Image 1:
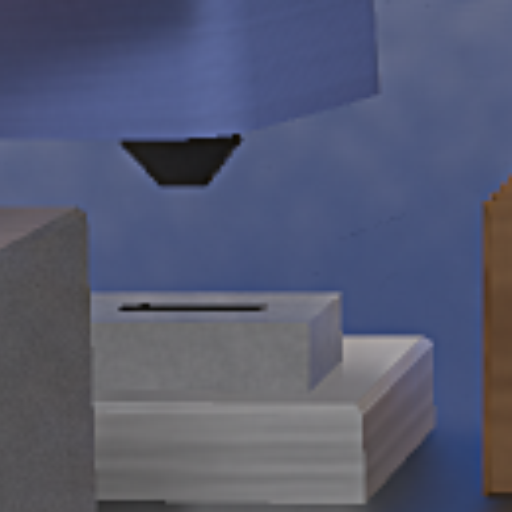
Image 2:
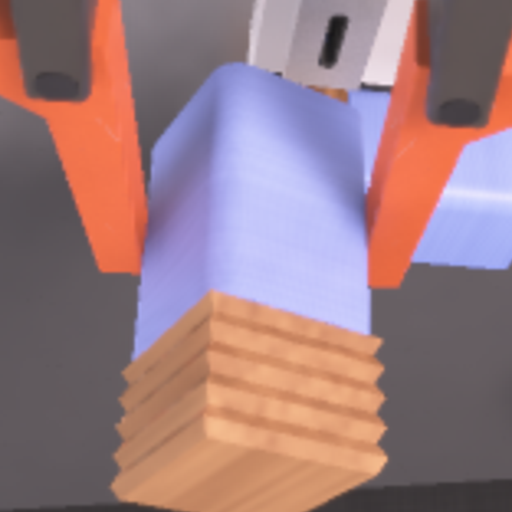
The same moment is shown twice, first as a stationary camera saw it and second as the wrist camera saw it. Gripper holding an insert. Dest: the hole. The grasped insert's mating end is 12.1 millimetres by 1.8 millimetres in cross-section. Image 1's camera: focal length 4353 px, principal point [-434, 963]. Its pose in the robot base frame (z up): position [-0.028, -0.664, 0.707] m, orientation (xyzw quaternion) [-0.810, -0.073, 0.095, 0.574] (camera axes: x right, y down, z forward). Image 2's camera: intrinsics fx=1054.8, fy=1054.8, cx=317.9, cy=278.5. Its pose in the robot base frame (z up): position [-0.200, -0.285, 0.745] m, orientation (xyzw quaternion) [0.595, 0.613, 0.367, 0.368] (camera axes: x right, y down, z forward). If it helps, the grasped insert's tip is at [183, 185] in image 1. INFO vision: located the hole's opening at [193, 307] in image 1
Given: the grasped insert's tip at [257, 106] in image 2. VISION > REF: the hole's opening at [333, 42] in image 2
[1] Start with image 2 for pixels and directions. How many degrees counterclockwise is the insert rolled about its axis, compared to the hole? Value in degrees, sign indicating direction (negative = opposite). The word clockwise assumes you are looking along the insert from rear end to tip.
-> -22.2
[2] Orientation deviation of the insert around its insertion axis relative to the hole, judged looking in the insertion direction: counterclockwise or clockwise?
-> clockwise
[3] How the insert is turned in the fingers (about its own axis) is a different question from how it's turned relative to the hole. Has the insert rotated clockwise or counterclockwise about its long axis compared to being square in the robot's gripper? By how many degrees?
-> 27.2° clockwise
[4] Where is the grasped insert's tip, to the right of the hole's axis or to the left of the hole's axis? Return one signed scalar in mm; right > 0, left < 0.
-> -12
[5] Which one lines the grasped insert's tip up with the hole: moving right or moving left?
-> right
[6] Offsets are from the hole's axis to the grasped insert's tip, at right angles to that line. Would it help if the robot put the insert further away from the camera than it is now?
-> No
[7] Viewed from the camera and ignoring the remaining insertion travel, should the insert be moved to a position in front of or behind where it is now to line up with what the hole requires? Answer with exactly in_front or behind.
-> in_front
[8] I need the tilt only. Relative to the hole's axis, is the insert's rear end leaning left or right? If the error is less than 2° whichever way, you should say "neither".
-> neither
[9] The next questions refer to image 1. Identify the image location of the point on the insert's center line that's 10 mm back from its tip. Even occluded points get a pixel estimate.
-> [174, 66]
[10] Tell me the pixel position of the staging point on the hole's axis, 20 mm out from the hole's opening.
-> [187, 78]
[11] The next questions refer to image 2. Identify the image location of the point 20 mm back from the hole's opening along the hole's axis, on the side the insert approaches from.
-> [332, 145]
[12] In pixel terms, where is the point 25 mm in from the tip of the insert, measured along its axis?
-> [252, 242]
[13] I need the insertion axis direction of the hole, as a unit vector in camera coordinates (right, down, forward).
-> [0.01, -0.89, 0.46]
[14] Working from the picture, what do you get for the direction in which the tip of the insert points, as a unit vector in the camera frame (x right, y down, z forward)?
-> [0.00, -0.86, 0.51]
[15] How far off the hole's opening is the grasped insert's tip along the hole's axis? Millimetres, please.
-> 13 mm
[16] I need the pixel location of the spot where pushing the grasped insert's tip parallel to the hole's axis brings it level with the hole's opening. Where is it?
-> [260, 43]
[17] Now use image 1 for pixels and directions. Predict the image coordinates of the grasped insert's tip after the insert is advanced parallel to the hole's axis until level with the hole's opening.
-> [187, 334]
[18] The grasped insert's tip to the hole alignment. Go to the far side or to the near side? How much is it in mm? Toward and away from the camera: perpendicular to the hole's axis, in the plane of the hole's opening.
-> 12 mm to the far side
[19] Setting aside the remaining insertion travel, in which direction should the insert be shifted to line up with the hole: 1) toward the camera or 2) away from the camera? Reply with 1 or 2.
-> 2
